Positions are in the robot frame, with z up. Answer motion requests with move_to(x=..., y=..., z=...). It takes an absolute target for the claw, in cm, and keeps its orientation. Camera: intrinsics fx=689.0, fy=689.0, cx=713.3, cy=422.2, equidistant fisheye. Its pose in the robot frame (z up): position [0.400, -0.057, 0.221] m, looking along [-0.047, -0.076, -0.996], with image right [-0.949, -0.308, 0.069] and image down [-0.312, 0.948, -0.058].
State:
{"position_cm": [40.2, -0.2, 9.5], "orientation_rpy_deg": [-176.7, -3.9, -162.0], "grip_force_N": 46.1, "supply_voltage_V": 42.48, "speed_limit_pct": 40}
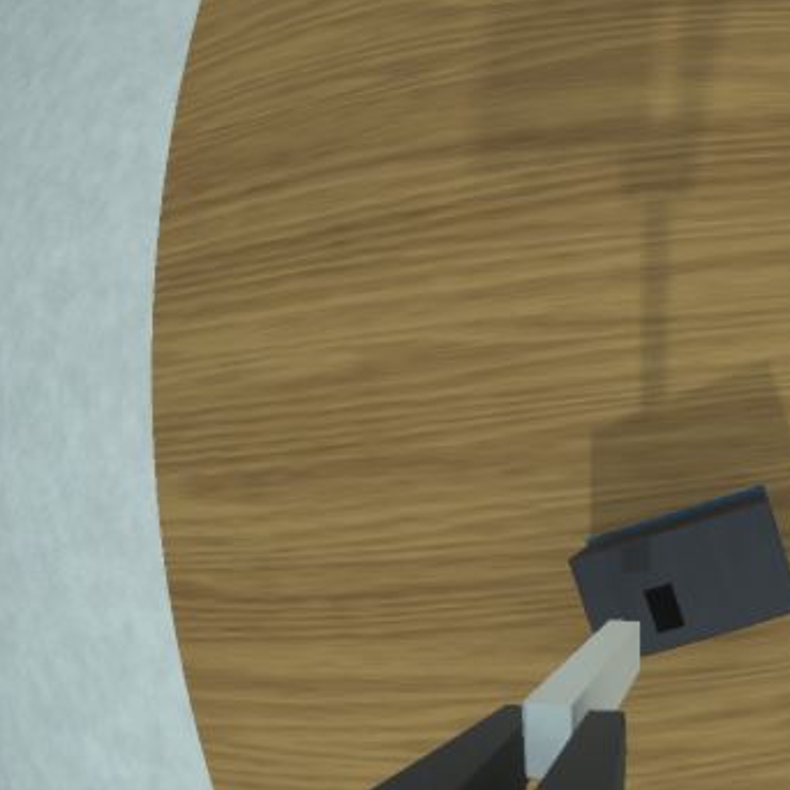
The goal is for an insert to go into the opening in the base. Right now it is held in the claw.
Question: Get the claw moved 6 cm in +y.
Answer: move_to(x=40.2, y=5.8, z=9.5)
